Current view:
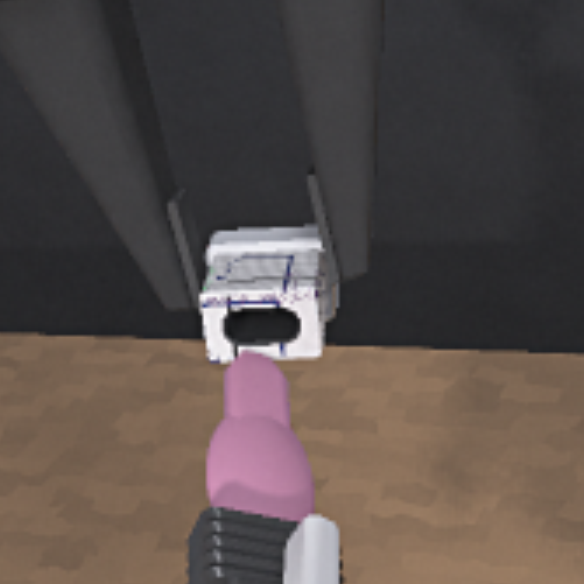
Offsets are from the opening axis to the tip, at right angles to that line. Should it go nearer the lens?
Yes
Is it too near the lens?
No
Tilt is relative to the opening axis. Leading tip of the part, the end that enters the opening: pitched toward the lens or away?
Toward the lens
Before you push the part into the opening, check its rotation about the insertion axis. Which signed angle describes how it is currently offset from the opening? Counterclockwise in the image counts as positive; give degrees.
-27°
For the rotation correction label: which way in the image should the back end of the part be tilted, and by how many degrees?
Left, 10°
